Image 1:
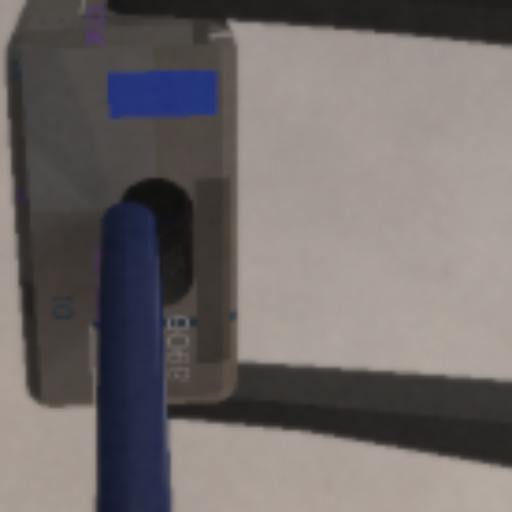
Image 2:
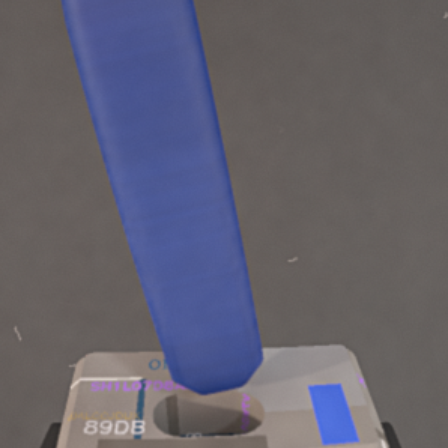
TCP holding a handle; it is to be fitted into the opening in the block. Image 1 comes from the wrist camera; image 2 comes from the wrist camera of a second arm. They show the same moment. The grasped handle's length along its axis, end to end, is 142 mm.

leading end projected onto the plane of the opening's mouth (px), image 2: (221, 398)

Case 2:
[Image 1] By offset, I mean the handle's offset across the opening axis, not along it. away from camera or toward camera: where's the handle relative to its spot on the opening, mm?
toward camera, 2.3 mm

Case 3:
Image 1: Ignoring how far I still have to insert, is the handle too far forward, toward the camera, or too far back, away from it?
It's too far forward.

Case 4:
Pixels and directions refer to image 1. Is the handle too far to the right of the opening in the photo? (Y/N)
N

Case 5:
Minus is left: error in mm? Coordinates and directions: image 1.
-3.3 mm
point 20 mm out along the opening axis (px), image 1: (160, 301)
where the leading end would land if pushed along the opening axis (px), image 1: (130, 228)
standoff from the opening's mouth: 3.6 mm
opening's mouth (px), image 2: (208, 413)

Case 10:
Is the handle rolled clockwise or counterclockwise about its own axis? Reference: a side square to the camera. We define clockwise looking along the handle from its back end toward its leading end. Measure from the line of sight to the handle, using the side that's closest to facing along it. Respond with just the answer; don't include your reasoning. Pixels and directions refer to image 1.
counterclockwise
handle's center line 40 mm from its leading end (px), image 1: (134, 433)

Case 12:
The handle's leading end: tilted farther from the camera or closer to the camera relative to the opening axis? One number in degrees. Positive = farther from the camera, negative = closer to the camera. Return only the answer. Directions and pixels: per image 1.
-11

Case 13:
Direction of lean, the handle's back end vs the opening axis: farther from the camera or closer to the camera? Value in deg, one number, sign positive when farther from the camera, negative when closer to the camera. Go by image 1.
11
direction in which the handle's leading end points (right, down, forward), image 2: [0.19, 0.83, 0.52]
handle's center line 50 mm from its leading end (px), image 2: (143, 69)

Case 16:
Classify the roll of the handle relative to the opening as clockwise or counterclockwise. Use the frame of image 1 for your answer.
counterclockwise

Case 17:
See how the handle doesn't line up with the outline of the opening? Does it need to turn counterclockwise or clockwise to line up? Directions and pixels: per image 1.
clockwise
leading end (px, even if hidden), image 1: (130, 237)
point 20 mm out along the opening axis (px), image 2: (206, 312)
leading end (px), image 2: (221, 383)
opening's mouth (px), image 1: (156, 244)

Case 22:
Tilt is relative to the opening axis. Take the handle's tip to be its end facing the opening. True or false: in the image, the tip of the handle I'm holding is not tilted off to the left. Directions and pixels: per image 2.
True

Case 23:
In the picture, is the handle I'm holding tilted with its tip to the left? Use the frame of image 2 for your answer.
No
